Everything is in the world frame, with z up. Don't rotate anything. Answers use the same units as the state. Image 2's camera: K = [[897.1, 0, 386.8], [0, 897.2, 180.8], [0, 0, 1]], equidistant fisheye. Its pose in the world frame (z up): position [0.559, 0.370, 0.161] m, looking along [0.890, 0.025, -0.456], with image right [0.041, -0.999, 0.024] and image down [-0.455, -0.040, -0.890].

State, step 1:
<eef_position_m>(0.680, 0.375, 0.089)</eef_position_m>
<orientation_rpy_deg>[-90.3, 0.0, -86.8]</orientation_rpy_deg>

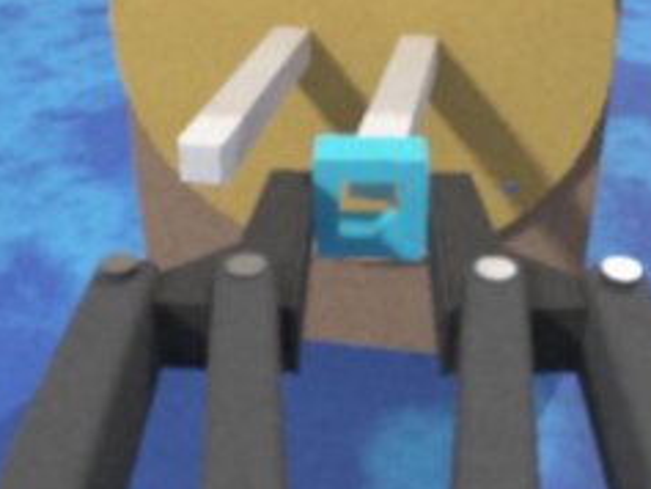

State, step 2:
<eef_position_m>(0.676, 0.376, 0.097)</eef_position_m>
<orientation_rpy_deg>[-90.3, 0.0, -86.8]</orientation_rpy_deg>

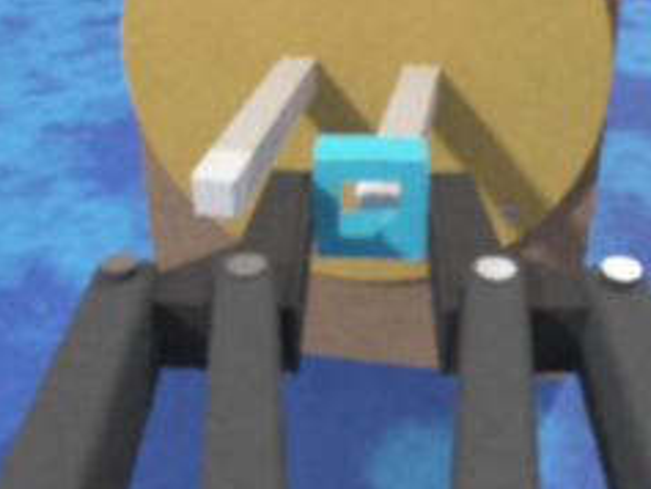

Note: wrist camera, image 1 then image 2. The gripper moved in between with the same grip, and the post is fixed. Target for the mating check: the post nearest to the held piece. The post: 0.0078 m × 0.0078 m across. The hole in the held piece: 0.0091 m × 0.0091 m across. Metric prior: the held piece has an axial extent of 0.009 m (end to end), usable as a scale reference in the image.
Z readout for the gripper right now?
0.097 m
